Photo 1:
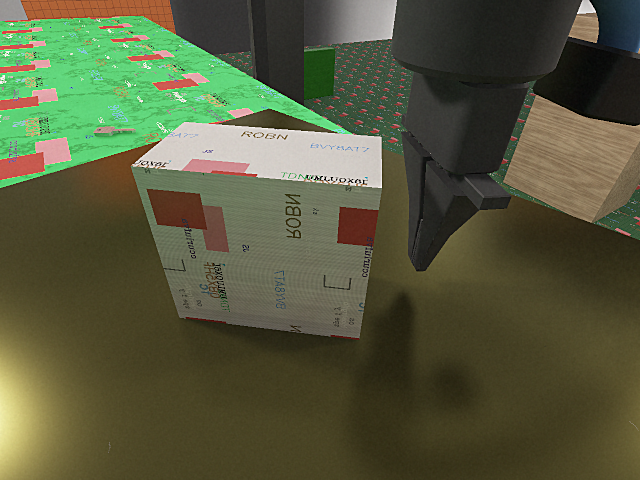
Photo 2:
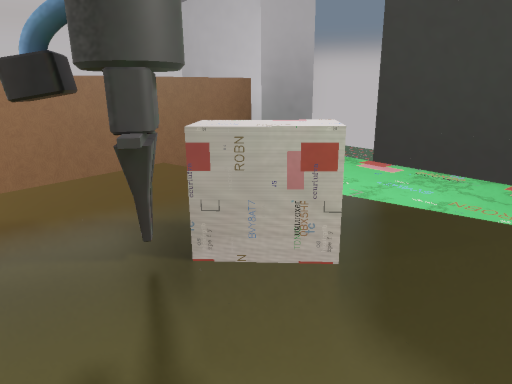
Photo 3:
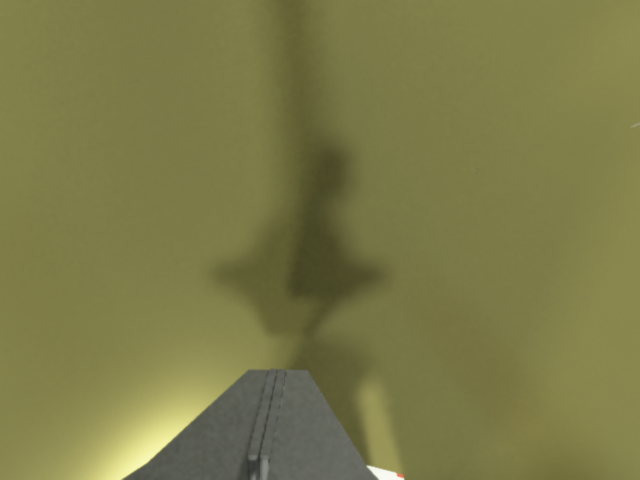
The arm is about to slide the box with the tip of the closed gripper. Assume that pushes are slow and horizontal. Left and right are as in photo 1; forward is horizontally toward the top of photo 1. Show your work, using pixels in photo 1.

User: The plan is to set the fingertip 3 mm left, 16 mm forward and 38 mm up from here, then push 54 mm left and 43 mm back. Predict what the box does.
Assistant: Center of mass: [273, 233]
Path: [417, 192] to [317, 238]
Looking along the push, its line passes 25 mm left of the center of mass.
Pushing on the left turns it clockwise.
Answer: It slides, and turns clockwise by about 15° (seen from above).
